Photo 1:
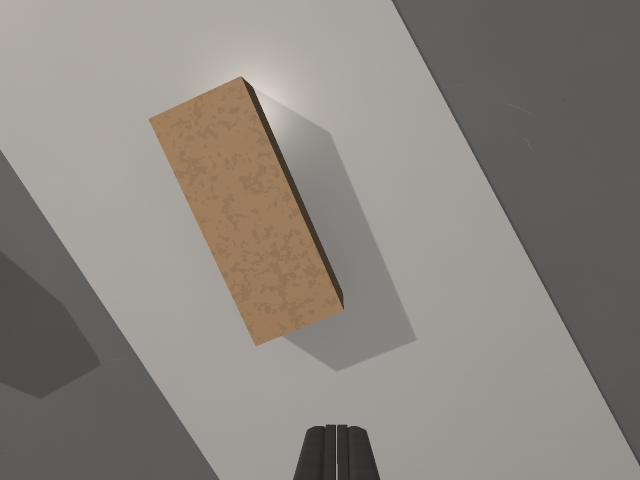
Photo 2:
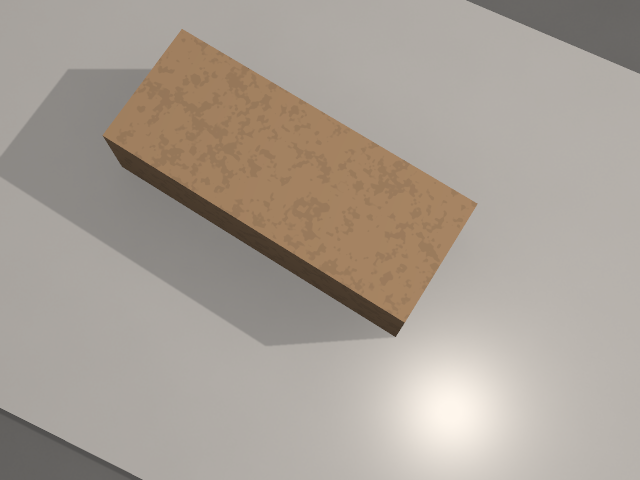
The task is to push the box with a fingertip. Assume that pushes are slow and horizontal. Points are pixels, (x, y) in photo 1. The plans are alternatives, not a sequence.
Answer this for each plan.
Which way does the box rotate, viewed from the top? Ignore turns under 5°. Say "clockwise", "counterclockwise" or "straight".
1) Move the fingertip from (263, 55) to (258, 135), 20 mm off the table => counterclockwise
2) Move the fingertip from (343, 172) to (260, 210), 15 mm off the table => straight
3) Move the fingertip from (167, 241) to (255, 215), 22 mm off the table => straight
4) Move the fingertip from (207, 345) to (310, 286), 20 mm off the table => counterclockwise
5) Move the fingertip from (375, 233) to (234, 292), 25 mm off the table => clockwise
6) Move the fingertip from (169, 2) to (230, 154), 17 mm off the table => straight
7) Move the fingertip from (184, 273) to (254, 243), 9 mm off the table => counterclockwise
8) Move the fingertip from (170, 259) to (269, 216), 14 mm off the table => counterclockwise
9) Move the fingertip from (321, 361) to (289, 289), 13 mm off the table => straight
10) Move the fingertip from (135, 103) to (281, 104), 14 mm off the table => clockwise
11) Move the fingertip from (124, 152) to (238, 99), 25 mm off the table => clockwise
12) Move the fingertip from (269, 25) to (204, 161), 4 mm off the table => counterclockwise
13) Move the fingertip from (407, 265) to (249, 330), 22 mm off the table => clockwise
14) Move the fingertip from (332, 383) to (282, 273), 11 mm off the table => straight
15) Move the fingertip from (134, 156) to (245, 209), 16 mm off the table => clockwise
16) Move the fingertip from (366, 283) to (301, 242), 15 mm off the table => clockwise
